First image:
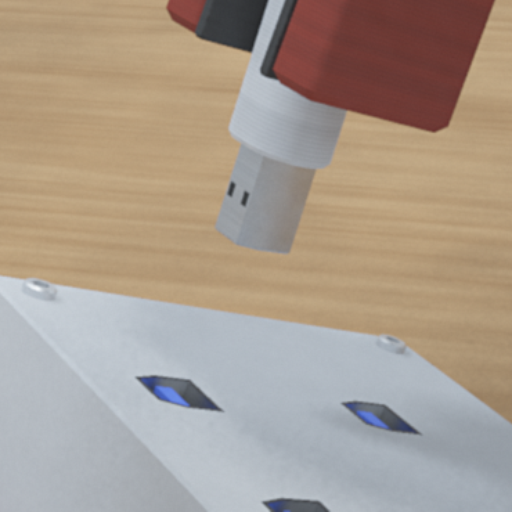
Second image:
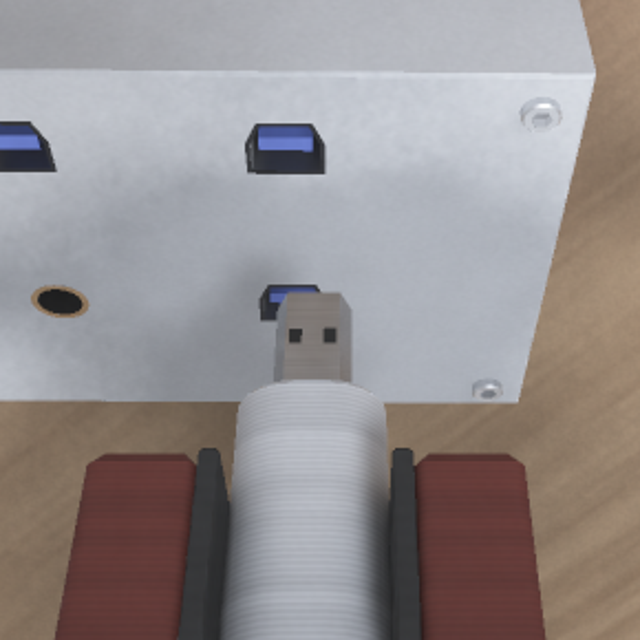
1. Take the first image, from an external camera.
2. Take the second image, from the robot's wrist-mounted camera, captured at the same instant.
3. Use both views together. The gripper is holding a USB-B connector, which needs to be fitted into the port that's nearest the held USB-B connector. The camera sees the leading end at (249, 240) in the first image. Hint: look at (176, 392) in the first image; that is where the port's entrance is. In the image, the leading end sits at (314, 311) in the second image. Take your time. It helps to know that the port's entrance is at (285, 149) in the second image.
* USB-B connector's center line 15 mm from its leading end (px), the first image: (285, 127)

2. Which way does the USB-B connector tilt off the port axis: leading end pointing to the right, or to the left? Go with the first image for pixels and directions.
right

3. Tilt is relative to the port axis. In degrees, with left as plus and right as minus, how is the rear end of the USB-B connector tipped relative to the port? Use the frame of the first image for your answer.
+2°
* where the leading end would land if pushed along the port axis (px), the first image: (197, 383)
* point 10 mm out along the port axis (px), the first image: (204, 316)
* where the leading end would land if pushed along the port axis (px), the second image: (318, 177)
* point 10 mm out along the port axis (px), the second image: (281, 215)
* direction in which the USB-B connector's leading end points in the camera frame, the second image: [0.00, -0.68, 0.74]

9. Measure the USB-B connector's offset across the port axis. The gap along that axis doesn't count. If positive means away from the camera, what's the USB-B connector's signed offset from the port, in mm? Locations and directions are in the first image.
+6.0 mm

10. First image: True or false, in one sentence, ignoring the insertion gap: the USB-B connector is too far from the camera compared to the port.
True, it is too far from the camera.
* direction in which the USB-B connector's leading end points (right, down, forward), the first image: [-0.31, 0.95, 0.08]

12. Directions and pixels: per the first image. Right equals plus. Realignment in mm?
-2.0 mm

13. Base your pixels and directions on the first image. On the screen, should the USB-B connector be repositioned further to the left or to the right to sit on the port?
It should be repositioned further to the left.

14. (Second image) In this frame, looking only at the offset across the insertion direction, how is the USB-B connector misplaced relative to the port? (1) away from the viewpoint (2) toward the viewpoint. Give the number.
1

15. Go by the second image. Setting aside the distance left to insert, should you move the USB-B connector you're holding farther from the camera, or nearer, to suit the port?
Nearer
